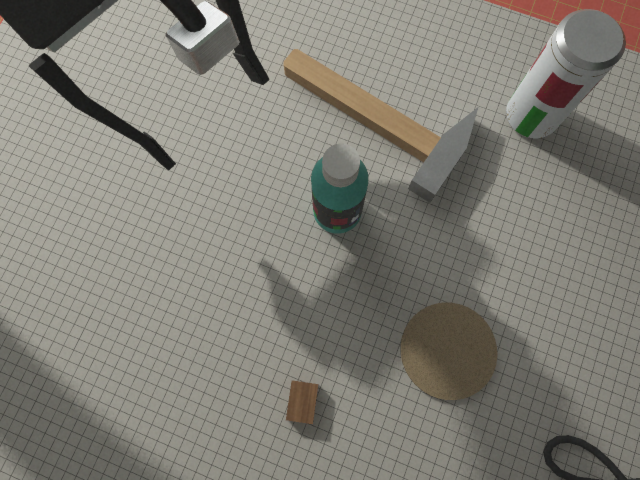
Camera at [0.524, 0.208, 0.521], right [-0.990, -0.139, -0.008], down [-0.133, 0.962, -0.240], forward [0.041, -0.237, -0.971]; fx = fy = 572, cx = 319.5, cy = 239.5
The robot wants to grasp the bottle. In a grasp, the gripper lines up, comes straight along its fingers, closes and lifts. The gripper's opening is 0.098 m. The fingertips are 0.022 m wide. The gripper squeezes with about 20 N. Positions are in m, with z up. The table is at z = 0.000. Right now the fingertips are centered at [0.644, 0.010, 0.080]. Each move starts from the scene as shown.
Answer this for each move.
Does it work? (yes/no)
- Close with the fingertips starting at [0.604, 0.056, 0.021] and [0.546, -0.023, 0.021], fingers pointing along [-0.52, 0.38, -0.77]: no
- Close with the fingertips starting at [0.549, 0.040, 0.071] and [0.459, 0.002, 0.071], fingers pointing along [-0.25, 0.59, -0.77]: no
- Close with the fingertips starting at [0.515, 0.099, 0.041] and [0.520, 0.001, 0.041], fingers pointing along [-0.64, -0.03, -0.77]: yes
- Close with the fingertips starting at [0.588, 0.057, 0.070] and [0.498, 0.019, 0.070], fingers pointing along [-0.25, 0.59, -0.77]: yes
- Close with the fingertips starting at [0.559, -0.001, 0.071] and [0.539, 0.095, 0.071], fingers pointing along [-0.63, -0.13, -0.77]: yes
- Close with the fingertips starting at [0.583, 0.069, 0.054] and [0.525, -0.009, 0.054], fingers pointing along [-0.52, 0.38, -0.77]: no
